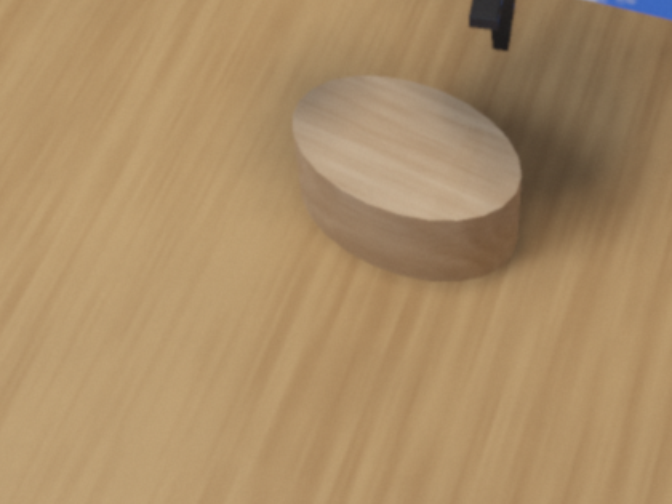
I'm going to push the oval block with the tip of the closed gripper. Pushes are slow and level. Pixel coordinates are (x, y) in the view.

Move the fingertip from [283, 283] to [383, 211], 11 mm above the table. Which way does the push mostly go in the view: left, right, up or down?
right

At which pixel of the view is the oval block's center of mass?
[406, 178]

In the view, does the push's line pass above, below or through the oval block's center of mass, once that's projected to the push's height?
Through it

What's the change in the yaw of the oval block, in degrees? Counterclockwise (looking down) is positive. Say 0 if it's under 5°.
0
